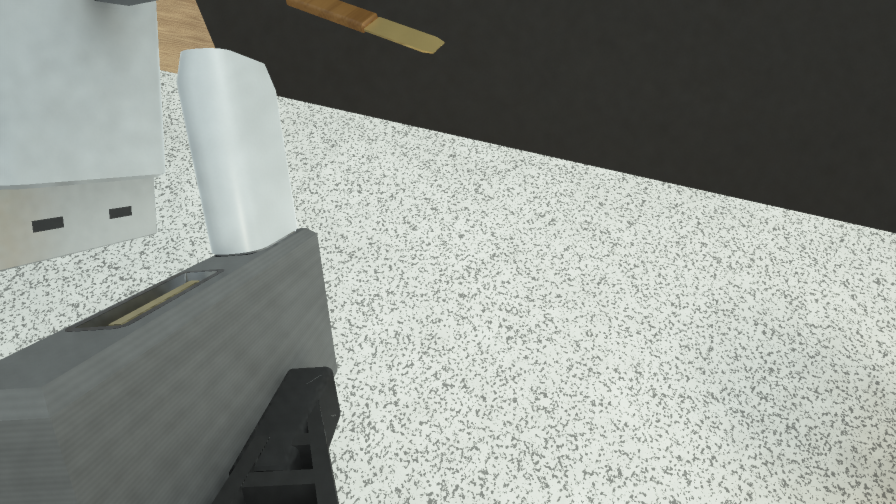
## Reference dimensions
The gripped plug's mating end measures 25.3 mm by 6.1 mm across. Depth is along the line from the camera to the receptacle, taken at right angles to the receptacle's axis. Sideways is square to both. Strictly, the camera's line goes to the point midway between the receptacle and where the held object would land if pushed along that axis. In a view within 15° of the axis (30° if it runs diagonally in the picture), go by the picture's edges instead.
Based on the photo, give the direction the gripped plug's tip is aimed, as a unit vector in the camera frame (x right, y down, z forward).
[-0.10, 0.97, 0.24]
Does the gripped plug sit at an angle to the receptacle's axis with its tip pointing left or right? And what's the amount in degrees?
Left, 7.7°
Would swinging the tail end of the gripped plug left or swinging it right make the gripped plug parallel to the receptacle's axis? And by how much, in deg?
Left, 7.7°
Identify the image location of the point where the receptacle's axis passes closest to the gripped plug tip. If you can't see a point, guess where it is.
(144,236)
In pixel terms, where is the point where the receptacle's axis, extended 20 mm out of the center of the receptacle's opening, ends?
(128,170)
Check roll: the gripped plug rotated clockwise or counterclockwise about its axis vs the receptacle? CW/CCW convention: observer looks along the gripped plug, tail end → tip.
Clockwise
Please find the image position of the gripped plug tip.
(72,247)
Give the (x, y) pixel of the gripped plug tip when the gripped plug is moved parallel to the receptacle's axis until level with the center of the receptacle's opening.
(90,309)
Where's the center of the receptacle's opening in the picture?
(158,294)
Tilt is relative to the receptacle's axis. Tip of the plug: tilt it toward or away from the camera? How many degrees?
Toward, 6.1°
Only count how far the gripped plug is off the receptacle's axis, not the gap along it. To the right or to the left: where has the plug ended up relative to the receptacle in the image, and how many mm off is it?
To the left, 9 mm
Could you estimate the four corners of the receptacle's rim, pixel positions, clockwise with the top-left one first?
(73,328), (184,273), (219,270), (121,325)
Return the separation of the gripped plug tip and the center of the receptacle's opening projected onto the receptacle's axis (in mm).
10 mm
